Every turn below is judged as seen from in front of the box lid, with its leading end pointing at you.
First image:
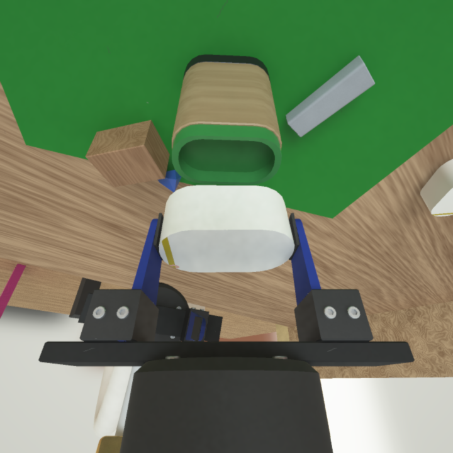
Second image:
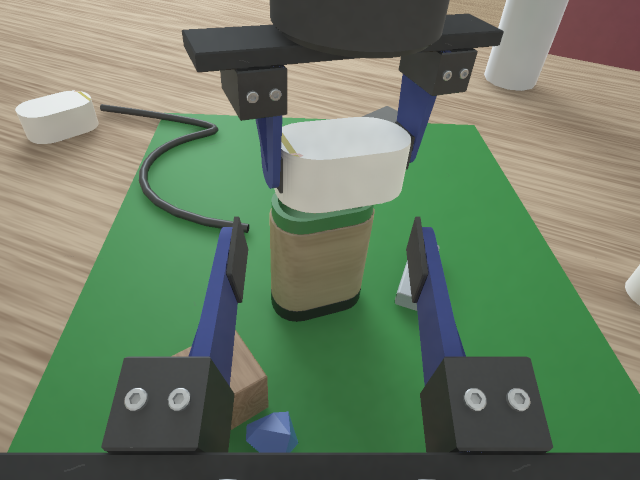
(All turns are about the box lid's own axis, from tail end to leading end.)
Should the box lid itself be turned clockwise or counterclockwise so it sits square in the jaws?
clockwise
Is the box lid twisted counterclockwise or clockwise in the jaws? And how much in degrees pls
counterclockwise, 2 deg
